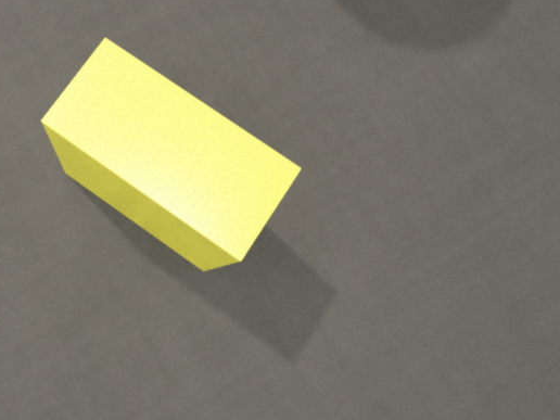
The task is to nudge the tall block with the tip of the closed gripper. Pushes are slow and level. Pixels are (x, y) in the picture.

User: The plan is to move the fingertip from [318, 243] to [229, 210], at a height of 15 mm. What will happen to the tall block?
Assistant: It slides along with almost no turn.
